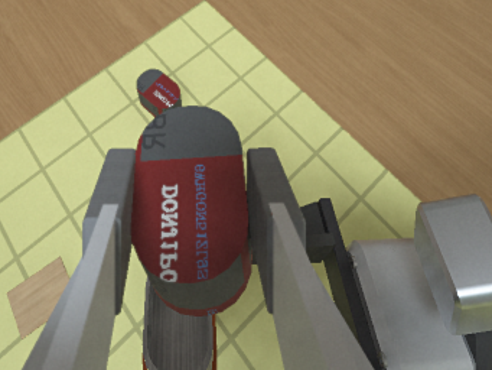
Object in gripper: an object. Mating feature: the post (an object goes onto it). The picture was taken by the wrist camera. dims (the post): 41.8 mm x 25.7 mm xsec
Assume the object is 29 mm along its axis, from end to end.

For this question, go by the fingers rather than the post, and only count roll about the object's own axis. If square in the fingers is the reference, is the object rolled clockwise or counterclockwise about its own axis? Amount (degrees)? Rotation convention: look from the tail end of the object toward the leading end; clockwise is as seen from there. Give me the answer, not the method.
0 degrees

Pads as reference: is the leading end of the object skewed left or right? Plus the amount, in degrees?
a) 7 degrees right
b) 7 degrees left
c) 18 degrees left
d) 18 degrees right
a

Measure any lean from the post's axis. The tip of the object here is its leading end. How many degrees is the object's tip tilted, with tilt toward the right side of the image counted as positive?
5°

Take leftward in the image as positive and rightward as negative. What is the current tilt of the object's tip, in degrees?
-5°

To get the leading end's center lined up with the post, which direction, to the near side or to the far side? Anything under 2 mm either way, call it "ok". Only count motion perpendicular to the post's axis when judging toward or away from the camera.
near side

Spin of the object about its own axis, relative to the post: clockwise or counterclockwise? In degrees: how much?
0 degrees
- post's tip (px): (177, 313)
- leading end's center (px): (199, 224)
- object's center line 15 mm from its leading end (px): (194, 204)
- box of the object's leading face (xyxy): [148, 151, 251, 316]
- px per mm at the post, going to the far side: 3.2
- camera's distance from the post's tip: 24.1 cm
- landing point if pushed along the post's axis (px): (201, 293)
